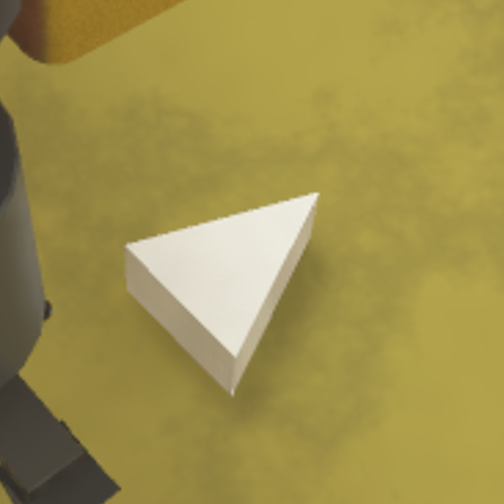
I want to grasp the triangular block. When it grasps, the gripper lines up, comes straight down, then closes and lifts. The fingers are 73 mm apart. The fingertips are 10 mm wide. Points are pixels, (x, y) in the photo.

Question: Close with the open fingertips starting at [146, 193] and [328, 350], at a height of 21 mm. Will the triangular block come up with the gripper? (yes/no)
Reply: yes
